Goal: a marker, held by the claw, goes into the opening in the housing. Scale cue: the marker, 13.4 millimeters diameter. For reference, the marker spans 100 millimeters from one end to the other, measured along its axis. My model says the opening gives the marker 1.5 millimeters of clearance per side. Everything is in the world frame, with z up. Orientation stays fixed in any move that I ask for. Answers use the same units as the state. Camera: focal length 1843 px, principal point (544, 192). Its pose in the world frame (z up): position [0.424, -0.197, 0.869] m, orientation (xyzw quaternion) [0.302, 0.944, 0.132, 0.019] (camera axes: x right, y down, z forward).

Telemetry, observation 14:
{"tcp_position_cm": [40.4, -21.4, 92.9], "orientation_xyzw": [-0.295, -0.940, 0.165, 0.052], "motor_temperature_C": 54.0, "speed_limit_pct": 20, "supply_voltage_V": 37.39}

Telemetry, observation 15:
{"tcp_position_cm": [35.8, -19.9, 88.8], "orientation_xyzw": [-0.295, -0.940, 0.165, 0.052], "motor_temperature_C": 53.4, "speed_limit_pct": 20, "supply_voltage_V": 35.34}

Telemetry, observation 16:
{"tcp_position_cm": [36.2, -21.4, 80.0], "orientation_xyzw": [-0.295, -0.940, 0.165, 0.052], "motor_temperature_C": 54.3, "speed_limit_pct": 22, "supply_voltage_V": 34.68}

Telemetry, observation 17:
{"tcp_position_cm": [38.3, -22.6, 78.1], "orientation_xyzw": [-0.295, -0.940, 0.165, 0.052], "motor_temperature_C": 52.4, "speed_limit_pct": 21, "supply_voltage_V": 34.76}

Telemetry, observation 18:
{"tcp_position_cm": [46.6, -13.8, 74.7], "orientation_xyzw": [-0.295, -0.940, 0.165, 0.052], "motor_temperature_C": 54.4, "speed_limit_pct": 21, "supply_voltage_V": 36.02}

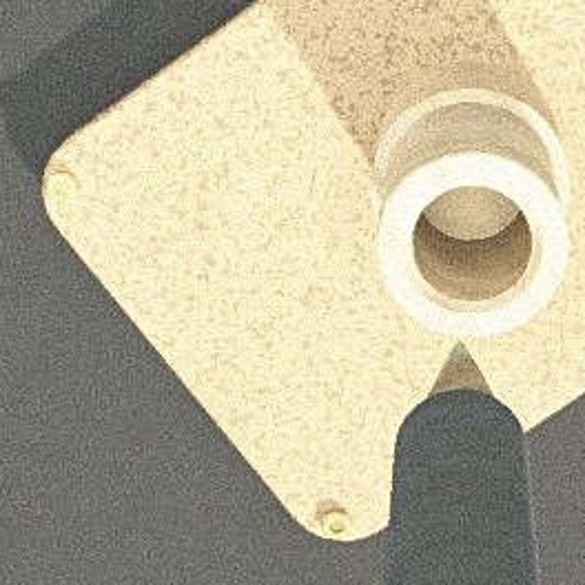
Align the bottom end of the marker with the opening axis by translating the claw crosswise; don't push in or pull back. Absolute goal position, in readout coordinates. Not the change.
[46.4, -13.8, 74.7]
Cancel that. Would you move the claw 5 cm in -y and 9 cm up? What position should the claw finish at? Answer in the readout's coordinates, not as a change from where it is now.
[46.6, -18.8, 83.7]
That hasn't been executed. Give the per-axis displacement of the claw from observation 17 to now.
[8.3, 8.8, -3.4]
